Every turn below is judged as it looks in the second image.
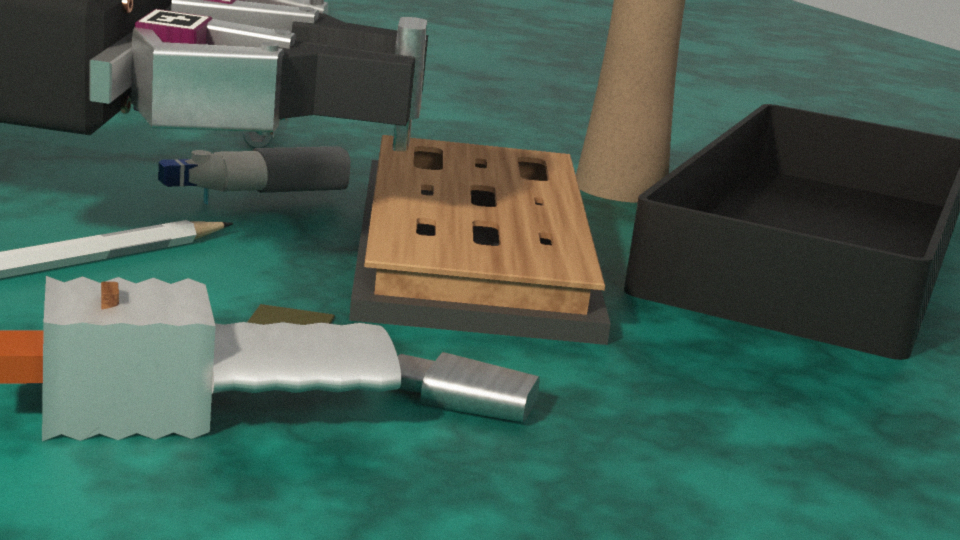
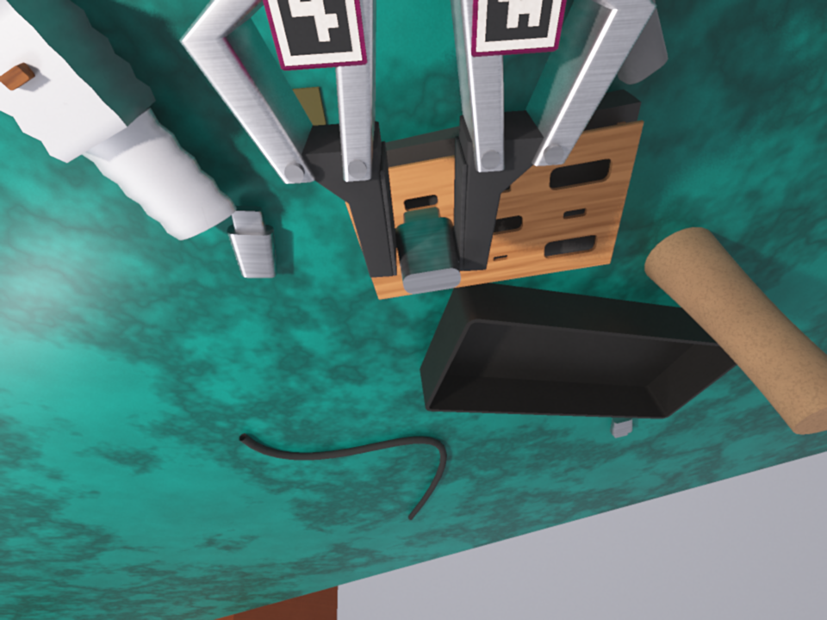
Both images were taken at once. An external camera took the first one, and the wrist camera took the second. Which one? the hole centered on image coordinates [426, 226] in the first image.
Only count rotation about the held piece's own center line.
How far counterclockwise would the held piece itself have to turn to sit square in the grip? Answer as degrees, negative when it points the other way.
-5
